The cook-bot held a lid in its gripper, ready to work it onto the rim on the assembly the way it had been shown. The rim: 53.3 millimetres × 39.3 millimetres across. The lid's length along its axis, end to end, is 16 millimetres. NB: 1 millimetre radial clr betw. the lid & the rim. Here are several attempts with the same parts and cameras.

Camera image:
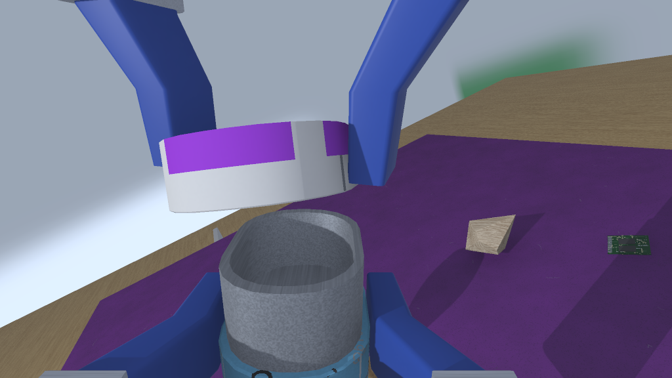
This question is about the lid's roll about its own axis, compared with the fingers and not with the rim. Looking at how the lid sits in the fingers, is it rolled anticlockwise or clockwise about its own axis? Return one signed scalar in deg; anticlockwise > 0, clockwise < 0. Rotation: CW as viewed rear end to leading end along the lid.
7

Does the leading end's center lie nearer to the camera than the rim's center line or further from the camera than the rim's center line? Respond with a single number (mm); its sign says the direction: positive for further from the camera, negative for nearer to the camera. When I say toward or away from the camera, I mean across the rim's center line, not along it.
-1.3

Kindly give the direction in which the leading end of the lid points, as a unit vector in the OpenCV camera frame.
[0.11, 0.99, 0.08]

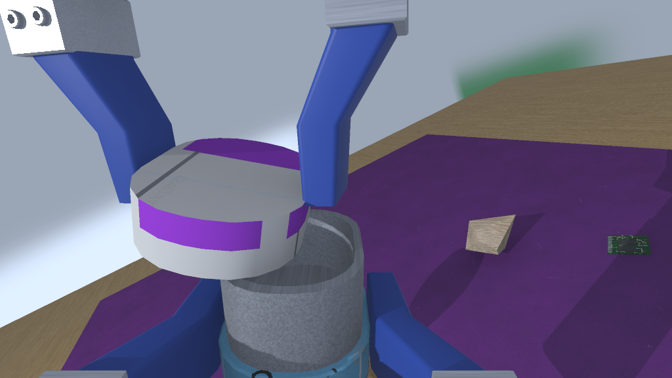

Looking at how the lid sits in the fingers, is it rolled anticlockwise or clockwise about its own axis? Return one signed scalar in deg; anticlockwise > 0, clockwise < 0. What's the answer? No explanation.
8

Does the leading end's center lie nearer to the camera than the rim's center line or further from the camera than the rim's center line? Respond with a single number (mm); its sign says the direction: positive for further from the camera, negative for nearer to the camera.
10.0

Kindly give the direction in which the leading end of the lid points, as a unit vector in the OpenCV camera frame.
[-0.17, 0.90, 0.40]

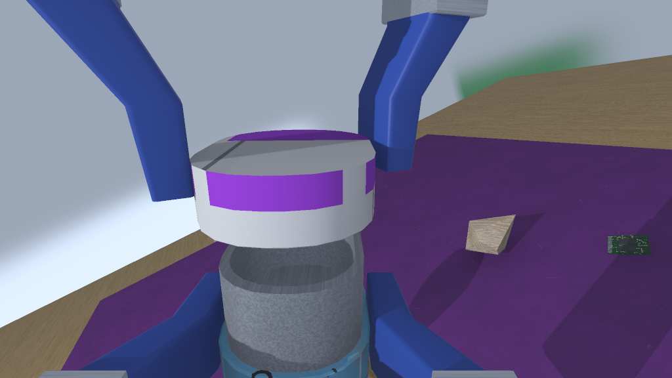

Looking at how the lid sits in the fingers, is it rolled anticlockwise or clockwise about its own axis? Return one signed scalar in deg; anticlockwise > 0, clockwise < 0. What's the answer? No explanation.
-24

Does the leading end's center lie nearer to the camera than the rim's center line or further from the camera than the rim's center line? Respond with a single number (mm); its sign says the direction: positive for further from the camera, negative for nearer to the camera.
0.5

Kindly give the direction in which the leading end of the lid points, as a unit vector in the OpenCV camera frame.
[0.01, 0.95, 0.31]

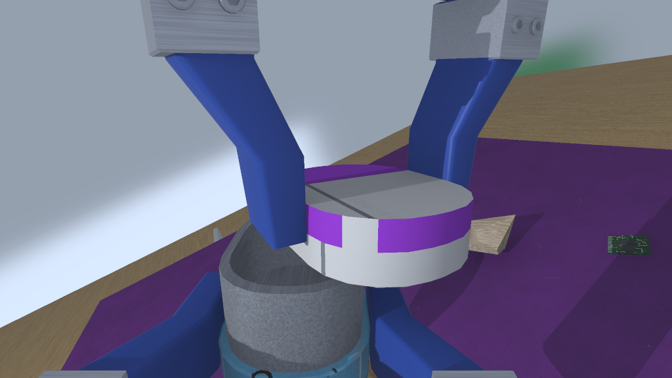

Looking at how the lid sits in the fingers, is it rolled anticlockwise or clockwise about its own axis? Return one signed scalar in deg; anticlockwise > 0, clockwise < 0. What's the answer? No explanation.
0

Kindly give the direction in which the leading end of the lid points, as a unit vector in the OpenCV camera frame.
[0.01, 0.97, 0.26]

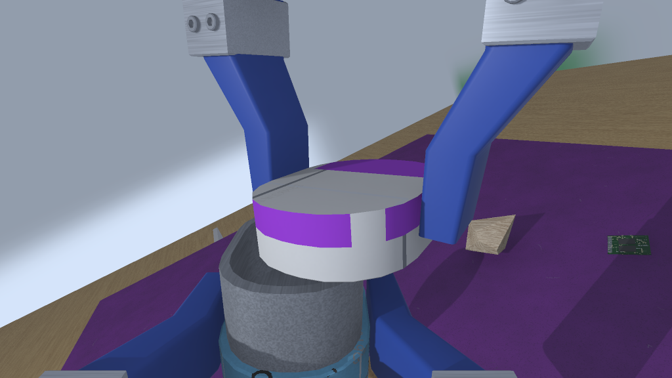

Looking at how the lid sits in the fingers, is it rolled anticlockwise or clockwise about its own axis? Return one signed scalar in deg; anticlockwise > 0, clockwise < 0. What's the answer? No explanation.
0

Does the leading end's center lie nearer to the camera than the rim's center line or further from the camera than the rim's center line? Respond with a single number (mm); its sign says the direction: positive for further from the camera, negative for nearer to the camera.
0.4

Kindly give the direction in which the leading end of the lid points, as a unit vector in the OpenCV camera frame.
[0.06, 0.96, 0.27]

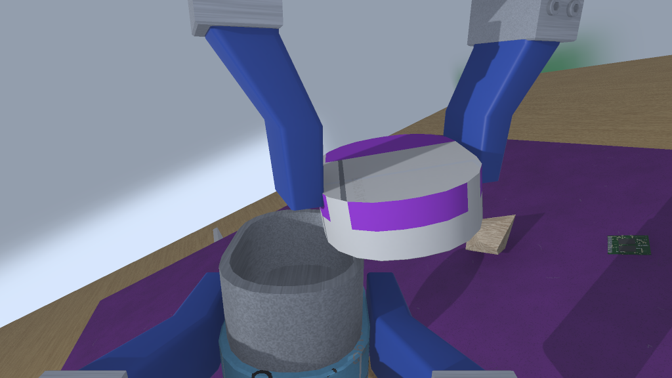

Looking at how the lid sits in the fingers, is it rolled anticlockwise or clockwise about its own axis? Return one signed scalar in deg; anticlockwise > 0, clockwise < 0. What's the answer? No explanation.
-22

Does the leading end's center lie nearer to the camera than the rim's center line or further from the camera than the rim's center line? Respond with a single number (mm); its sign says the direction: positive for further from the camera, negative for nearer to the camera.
10.7

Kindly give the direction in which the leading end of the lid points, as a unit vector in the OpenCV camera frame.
[0.17, 0.92, 0.36]

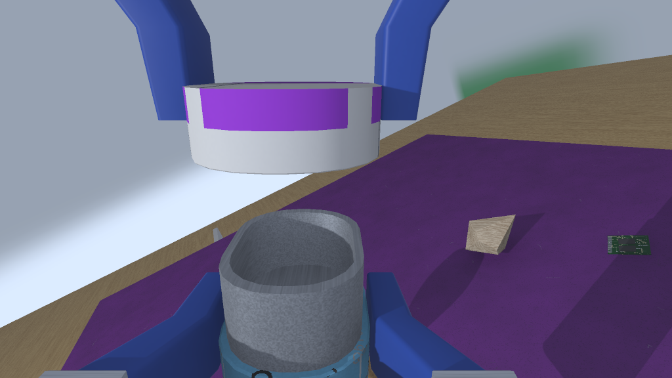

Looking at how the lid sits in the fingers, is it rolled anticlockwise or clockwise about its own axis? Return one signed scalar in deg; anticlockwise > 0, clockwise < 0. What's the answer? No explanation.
0

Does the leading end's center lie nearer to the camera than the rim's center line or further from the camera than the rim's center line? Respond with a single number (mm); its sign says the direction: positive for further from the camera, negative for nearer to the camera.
0.0

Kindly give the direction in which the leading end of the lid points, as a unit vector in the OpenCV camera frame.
[0.00, 0.95, 0.31]

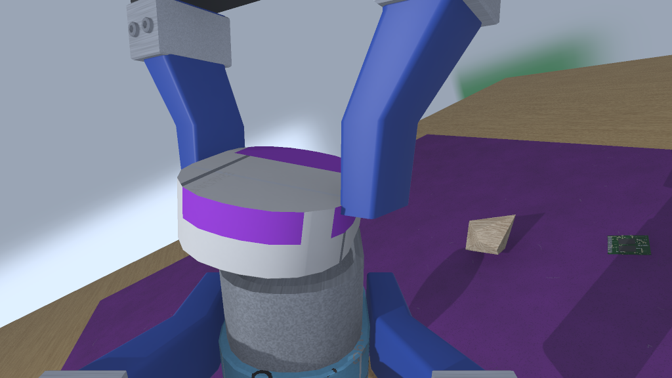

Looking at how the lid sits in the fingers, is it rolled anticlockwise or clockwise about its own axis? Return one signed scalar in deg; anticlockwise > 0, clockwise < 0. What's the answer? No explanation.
22

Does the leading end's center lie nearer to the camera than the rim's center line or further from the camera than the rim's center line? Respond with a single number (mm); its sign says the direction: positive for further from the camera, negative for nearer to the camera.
1.5

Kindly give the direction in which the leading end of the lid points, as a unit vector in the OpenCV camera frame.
[-0.13, 0.94, 0.32]
